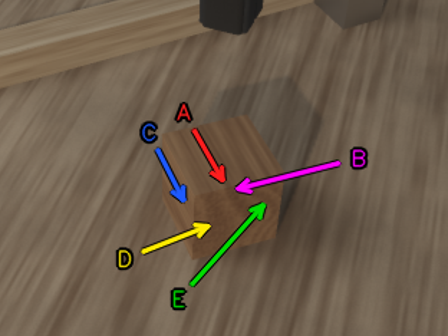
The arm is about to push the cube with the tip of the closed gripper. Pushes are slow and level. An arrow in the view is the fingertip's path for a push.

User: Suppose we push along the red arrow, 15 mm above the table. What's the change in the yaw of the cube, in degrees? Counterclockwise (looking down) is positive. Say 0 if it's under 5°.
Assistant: -8
